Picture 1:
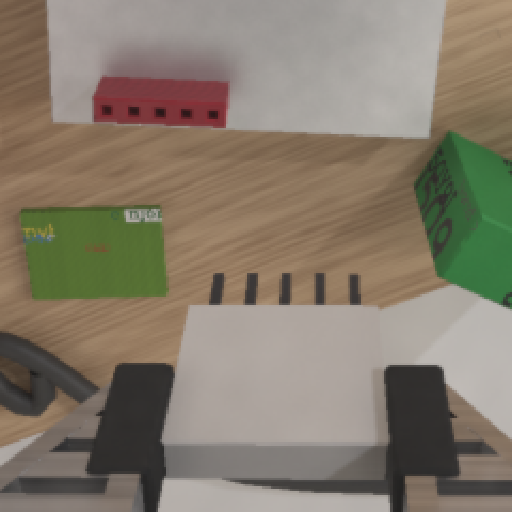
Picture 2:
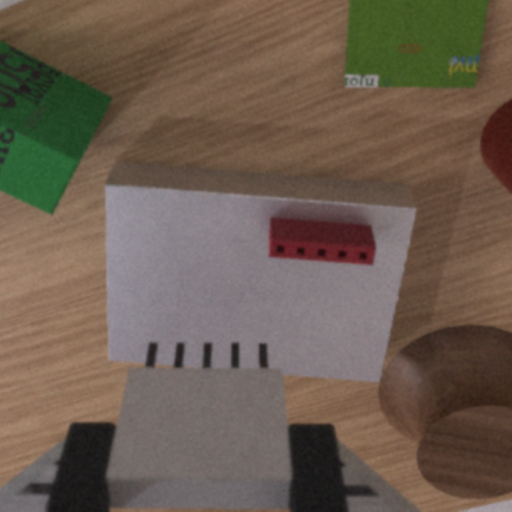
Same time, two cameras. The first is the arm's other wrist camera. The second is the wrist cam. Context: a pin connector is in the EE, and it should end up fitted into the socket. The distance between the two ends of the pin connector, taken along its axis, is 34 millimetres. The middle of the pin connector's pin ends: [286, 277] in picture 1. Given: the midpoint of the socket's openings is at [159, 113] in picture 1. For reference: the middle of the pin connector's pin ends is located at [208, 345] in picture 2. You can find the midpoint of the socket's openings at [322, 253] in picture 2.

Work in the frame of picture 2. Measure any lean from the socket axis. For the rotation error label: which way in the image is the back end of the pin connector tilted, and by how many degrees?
Right, 2°
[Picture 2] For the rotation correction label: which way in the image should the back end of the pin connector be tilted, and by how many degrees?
Left, 2°
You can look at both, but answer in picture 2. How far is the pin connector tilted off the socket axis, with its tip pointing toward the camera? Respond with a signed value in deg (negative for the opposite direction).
-3
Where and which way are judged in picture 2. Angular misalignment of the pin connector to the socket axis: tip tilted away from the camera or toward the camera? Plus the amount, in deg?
3 deg away
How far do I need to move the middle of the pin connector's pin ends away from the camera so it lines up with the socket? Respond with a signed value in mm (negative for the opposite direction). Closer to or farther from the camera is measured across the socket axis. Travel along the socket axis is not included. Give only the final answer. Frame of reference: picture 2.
8
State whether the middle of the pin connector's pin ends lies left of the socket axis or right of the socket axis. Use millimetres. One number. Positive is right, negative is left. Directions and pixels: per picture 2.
-24
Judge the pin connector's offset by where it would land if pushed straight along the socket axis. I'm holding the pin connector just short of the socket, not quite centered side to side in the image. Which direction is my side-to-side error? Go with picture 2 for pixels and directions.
Leftward.
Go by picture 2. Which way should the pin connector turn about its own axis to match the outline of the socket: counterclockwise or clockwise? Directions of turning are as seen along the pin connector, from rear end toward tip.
Clockwise
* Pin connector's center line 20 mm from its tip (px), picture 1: [280, 373]
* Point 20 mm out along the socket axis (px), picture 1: [144, 162]
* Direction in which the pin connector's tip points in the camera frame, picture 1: [0.00, -0.42, 0.91]
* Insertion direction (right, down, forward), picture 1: [-0.04, -0.37, 0.93]
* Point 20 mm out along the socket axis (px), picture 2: [327, 303]
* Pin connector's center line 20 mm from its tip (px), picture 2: [203, 423]
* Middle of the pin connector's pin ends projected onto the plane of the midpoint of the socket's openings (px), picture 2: [221, 225]
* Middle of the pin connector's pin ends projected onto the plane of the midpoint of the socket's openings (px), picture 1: [286, 145]
